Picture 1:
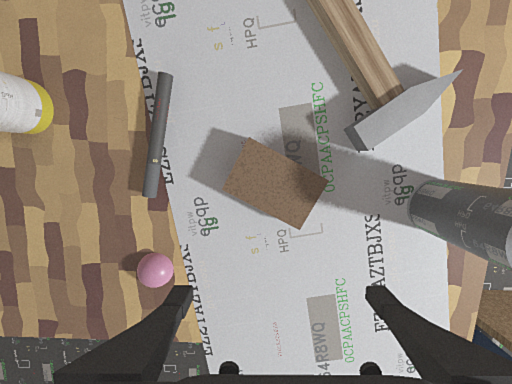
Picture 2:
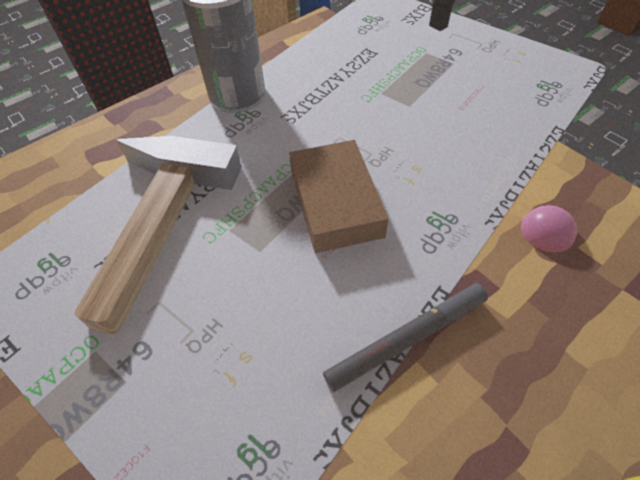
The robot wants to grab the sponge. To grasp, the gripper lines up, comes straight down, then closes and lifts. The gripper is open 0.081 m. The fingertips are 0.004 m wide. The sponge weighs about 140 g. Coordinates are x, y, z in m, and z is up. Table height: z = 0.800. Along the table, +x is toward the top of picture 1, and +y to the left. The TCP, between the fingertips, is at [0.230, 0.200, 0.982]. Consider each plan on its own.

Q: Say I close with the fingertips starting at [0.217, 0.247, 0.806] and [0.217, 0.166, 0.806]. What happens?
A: A finger hits the sponge on the way in.

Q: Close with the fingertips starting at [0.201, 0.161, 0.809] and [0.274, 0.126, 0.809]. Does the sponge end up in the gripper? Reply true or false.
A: false

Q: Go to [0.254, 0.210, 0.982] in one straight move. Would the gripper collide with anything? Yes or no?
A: No

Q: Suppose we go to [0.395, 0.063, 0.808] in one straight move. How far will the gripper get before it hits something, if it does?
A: About 0.262 m

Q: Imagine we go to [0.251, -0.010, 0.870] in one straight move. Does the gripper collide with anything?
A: Yes.

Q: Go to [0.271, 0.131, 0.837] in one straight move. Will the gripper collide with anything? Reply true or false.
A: false

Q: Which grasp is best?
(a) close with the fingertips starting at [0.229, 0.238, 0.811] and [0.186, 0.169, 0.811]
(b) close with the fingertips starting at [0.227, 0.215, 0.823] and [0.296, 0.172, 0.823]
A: (b)

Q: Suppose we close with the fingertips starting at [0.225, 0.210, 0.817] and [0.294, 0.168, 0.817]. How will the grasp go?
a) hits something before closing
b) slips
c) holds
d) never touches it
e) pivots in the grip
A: c

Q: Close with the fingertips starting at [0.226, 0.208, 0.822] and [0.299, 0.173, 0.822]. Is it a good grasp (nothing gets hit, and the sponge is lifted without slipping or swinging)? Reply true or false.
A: true

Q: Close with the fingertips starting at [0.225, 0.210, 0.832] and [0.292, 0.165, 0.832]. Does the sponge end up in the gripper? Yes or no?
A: No

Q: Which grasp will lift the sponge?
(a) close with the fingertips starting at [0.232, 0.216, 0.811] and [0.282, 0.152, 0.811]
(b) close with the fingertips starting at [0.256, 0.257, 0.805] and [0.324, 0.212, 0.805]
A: (a)

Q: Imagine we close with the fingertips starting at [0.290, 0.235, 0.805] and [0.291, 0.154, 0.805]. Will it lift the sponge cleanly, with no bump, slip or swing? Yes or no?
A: No

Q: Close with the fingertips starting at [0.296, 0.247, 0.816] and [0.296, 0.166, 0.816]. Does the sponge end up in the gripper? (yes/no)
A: no

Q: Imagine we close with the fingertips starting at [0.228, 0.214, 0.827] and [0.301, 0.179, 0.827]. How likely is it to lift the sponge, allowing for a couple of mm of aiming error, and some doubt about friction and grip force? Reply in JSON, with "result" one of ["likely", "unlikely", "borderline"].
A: {"result": "borderline"}
